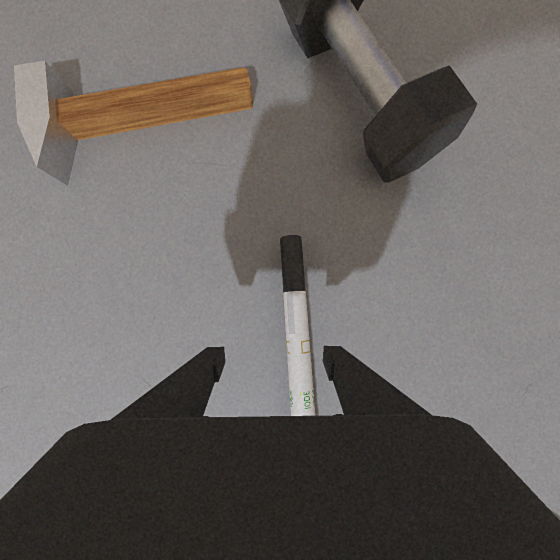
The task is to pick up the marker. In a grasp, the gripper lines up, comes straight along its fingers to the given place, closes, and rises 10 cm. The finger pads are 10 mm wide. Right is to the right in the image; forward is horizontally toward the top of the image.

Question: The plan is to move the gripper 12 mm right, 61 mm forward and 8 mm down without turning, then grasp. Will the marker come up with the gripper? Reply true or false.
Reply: false

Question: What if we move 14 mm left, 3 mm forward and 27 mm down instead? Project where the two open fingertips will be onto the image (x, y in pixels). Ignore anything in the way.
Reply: (213, 342) and (293, 341)

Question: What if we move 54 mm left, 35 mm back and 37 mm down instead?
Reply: (156, 397) and (234, 396)
